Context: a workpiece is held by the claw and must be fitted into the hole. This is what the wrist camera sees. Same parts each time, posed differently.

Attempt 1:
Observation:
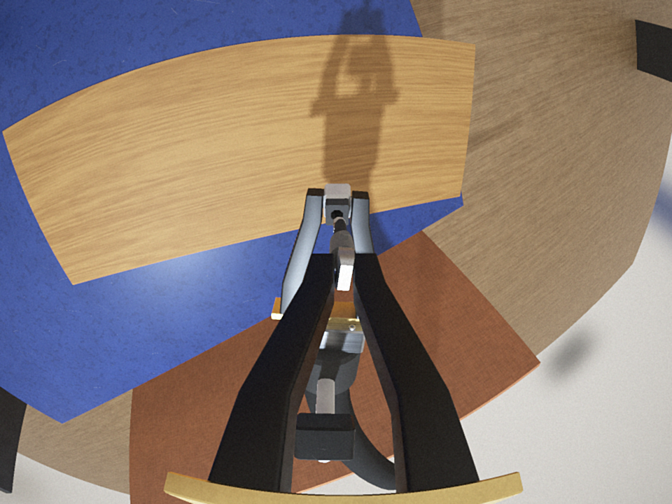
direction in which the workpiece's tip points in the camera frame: [-0.04, -0.54, 0.84]

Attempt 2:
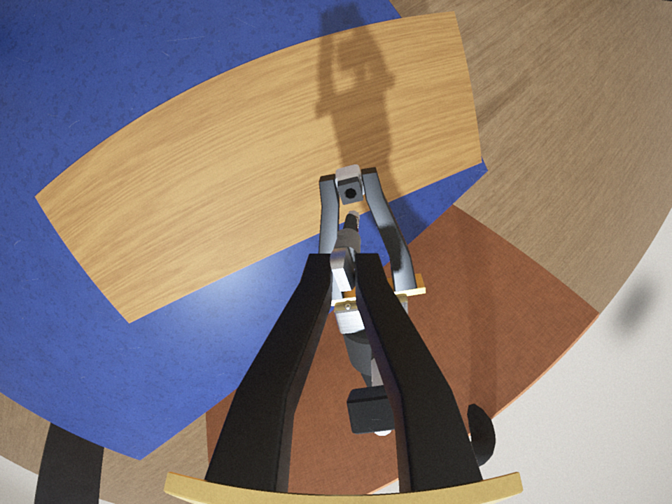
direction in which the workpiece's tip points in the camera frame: [0.14, -0.62, 0.77]

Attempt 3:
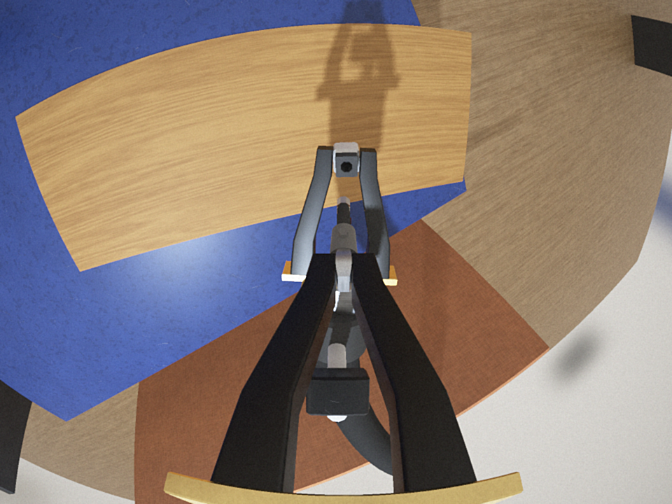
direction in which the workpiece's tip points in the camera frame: [0.01, -0.80, 0.61]

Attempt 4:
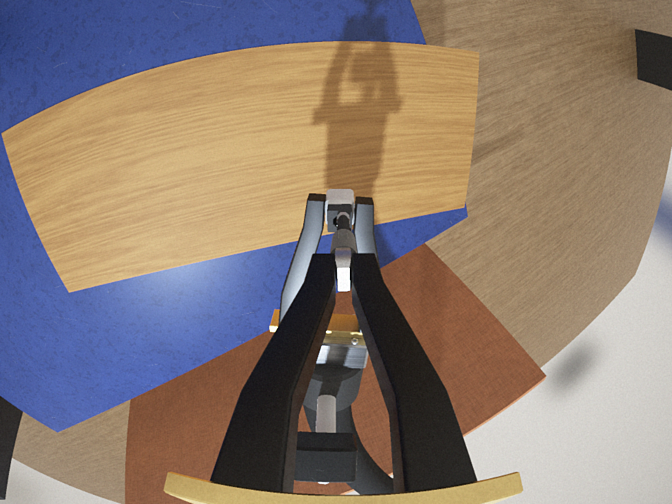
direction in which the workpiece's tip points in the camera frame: [0.02, -0.60, 0.80]

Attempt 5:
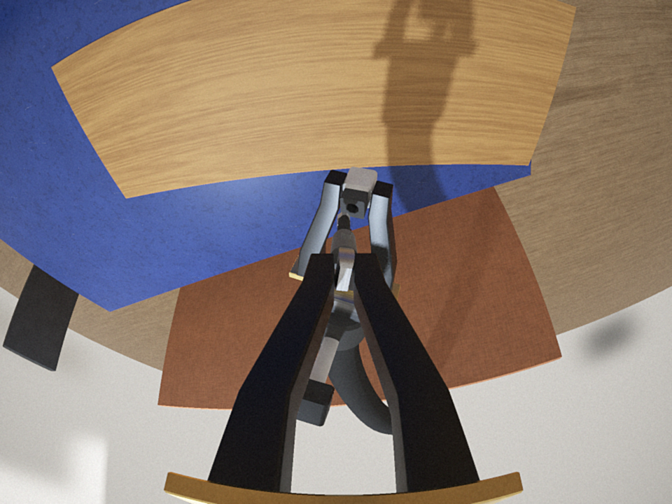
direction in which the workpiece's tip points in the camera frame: [0.02, -0.60, 0.80]

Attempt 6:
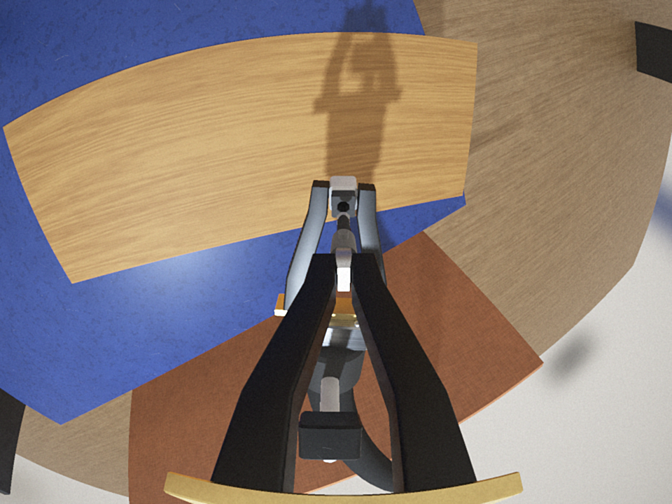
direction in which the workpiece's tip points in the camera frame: [0.02, -0.60, 0.80]

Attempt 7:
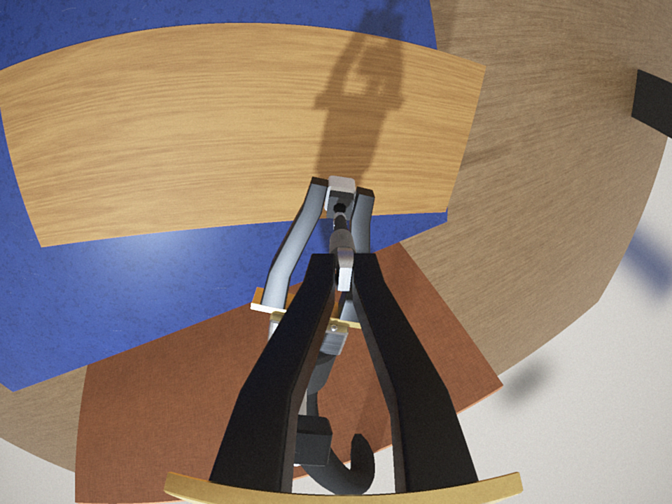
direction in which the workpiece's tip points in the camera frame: [-0.03, -0.60, 0.80]

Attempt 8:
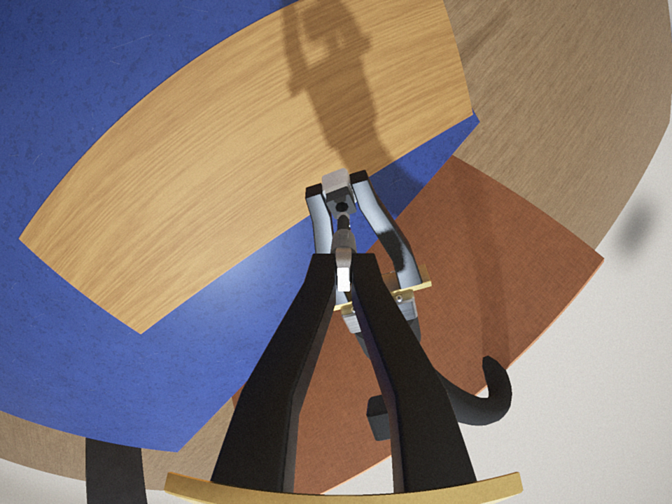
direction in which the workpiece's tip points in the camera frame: [0.02, -0.60, 0.80]
